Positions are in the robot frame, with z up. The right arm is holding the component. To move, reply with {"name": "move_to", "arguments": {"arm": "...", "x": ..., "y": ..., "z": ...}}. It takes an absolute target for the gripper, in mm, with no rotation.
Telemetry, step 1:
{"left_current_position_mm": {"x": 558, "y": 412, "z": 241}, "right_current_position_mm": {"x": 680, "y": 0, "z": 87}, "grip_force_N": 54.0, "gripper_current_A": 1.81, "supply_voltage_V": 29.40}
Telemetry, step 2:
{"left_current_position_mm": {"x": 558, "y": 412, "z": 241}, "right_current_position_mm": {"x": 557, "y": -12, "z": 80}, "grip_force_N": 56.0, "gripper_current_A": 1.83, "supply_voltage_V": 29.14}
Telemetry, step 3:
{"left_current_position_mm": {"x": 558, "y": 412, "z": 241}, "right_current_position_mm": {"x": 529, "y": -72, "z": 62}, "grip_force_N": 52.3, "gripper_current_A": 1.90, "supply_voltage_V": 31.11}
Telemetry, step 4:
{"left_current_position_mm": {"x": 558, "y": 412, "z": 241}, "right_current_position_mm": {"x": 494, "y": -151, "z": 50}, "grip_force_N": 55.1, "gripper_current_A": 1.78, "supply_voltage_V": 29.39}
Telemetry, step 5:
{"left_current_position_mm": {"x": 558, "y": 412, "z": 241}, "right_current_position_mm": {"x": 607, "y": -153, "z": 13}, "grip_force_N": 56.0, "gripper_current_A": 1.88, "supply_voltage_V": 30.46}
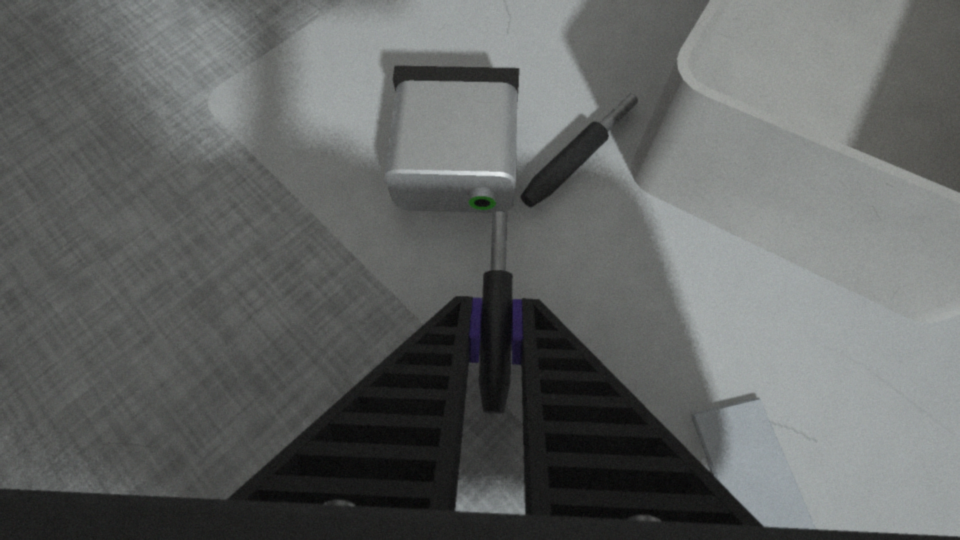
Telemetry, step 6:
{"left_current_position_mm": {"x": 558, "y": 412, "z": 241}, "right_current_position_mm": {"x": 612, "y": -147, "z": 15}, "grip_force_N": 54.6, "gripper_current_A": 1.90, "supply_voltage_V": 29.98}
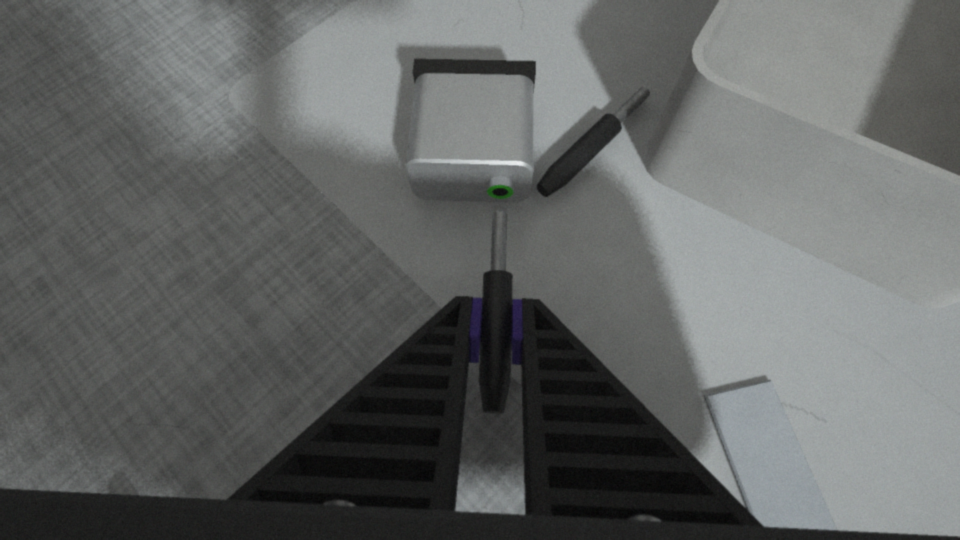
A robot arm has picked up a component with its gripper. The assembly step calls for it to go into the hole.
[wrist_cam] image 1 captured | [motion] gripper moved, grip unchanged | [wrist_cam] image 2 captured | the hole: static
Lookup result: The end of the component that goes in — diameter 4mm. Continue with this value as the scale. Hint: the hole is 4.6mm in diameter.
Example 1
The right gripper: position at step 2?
{"x": 557, "y": -12, "z": 80}
